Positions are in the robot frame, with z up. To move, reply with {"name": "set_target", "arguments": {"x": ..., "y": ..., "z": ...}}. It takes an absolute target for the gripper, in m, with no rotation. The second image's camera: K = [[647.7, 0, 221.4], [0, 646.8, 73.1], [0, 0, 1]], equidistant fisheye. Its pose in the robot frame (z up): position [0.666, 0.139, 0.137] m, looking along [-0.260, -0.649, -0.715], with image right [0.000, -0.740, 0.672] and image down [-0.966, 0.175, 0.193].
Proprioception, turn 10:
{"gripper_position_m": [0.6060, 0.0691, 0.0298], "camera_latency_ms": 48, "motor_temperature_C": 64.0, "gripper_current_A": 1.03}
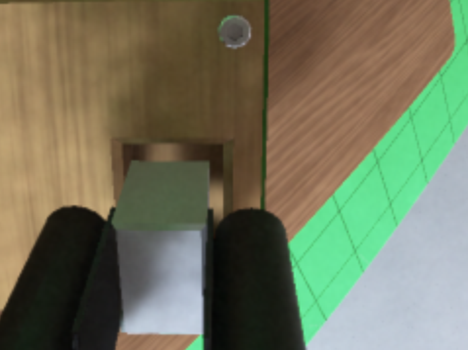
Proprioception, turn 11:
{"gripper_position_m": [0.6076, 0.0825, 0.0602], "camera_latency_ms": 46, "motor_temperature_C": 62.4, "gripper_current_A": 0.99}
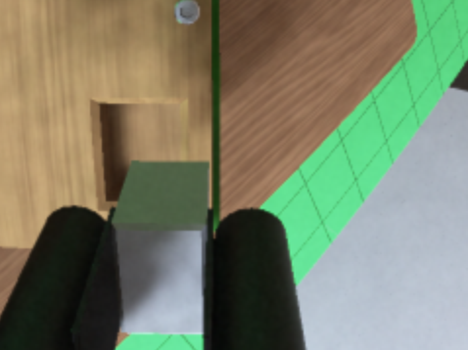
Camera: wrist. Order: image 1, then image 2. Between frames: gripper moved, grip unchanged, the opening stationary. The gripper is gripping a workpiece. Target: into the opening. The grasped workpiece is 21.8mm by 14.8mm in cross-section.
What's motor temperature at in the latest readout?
62.4 C

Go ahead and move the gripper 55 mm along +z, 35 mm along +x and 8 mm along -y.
{"name": "set_target", "arguments": {"x": 0.6426, "y": 0.0745, "z": 0.1152}}
